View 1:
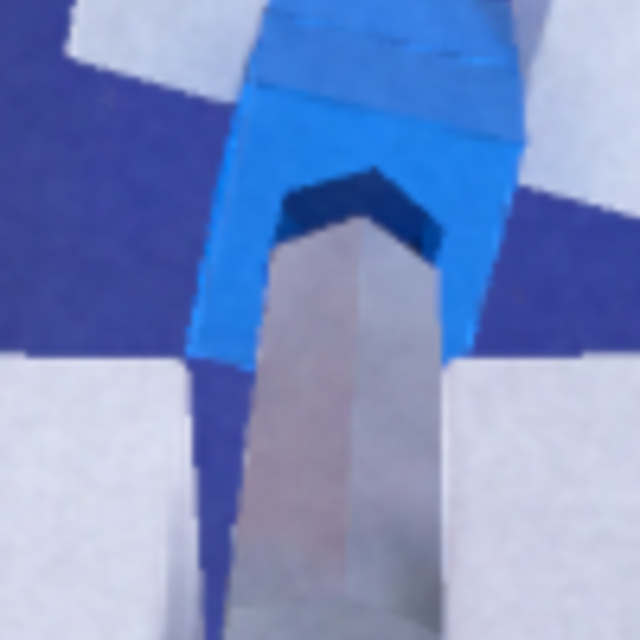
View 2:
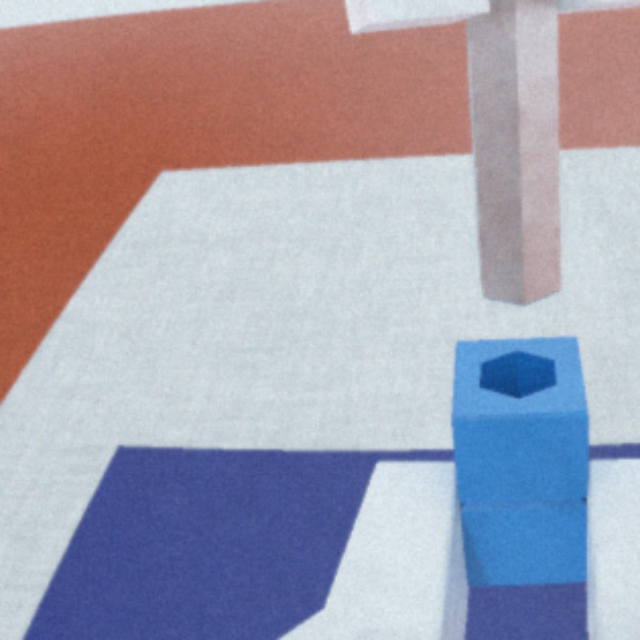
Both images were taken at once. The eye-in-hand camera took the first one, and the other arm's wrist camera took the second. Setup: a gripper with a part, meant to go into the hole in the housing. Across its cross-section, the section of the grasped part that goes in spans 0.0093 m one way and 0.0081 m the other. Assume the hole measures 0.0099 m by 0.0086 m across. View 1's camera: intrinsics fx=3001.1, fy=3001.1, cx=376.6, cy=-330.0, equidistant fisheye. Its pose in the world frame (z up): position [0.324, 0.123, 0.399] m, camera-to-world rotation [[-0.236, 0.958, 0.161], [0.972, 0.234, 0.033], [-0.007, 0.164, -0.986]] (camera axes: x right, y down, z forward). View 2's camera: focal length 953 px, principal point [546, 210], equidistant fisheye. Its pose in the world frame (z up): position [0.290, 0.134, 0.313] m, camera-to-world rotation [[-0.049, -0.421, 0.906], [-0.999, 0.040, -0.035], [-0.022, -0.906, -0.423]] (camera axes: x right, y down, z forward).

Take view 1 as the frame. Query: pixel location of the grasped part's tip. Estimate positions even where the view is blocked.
[348, 300]
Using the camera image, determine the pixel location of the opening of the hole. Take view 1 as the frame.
[354, 252]
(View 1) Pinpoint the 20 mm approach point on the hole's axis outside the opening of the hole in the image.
[345, 408]
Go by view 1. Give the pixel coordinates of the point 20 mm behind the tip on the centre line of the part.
[338, 478]
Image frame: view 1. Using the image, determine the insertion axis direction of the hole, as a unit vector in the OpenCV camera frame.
[0.01, -0.18, 0.98]
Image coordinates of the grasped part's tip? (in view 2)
[519, 287]
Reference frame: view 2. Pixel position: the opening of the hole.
[518, 373]
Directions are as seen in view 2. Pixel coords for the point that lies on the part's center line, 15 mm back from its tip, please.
[515, 152]
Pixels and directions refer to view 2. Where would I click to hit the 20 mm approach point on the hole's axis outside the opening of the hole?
[511, 212]
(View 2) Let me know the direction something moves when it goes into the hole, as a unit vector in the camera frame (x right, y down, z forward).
[0.02, 0.91, 0.41]
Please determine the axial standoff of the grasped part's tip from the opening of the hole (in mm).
12 mm
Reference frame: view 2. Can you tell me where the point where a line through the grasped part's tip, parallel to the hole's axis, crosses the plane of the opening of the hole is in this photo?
[523, 384]
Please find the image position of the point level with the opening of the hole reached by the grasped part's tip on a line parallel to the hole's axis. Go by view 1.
[353, 211]
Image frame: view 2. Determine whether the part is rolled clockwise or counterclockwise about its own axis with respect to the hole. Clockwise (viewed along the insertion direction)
counterclockwise
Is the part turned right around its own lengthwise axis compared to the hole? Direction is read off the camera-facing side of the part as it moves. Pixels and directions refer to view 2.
yes
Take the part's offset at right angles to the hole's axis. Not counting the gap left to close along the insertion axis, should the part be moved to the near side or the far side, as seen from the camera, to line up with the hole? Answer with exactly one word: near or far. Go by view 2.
far
